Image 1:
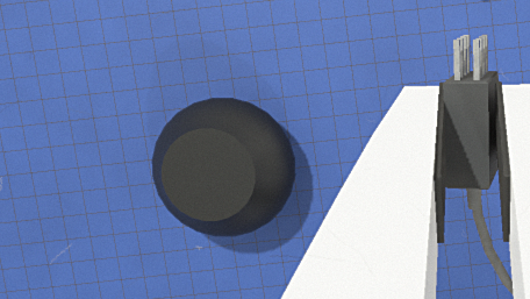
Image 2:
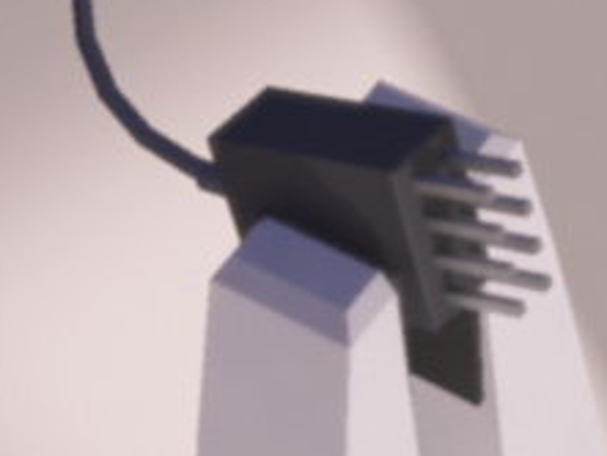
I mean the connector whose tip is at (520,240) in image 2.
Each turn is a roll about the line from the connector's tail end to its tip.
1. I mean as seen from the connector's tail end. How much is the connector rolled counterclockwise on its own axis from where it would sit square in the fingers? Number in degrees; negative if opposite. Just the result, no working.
9
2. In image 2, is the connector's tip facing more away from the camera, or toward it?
toward
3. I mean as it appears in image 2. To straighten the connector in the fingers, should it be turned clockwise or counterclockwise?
counterclockwise
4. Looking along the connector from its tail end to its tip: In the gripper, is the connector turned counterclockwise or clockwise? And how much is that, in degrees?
counterclockwise, 9°
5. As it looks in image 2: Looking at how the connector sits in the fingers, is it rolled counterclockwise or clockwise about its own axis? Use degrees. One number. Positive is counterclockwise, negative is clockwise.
-9
